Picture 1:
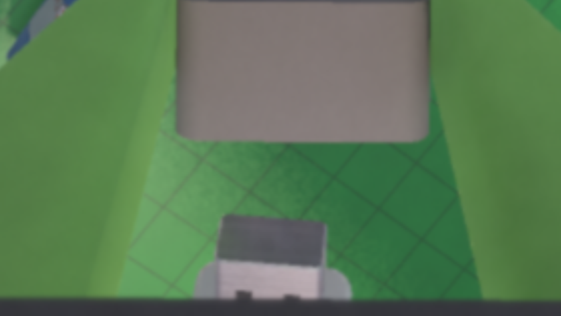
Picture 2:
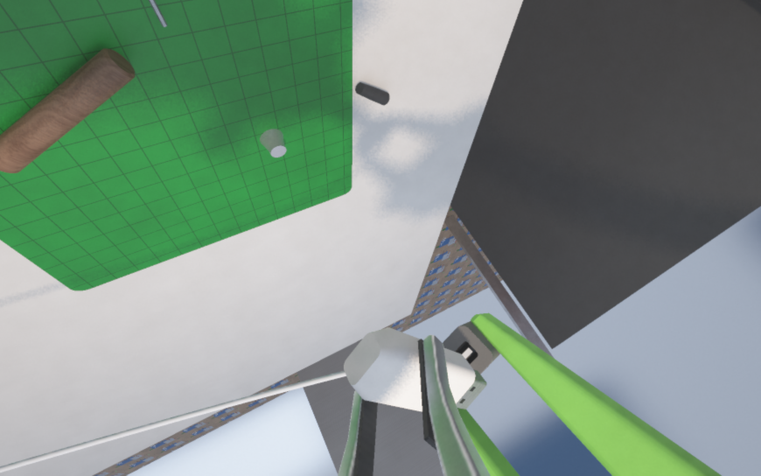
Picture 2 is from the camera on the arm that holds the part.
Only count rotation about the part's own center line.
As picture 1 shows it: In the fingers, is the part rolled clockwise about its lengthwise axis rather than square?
yes
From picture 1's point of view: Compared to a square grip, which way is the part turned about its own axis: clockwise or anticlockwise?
clockwise
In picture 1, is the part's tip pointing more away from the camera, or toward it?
toward
